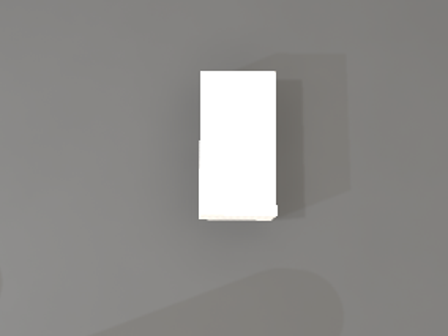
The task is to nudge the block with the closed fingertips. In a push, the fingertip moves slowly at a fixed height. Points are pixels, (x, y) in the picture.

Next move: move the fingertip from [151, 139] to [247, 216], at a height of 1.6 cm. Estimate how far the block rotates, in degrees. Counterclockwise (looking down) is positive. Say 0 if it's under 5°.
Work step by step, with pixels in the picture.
In the picture, it goes mostly right.
The center of mass is at [236, 146].
The push's line passes below the center of mass.
Pushing right, below the center of mass, turns it counterclockwise.
Answer: 30
